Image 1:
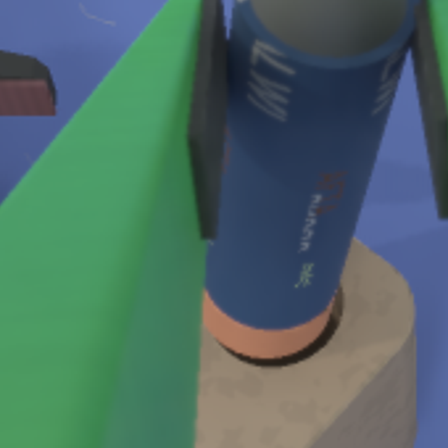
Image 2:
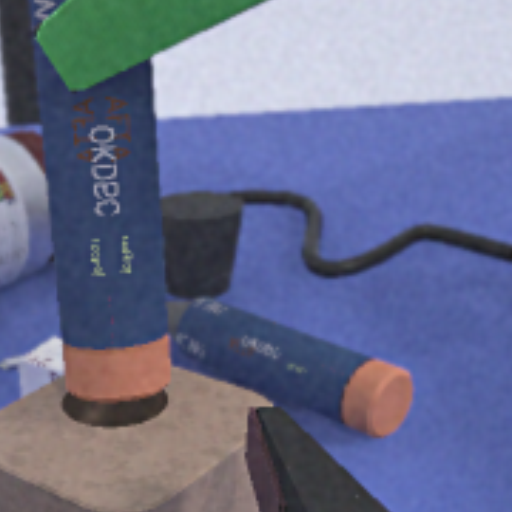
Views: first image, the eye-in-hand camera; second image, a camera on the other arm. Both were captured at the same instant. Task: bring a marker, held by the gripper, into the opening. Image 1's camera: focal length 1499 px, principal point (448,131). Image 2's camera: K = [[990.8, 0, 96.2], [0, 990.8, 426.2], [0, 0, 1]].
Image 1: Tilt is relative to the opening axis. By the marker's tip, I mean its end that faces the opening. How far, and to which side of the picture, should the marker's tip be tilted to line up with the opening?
10.7° to the right

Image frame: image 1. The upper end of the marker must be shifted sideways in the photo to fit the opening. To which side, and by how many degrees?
Left, 10.7°

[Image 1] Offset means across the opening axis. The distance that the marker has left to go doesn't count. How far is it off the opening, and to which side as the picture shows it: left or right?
1 mm to the left

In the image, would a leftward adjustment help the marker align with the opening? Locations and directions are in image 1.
No

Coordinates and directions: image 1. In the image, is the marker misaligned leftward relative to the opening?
Yes
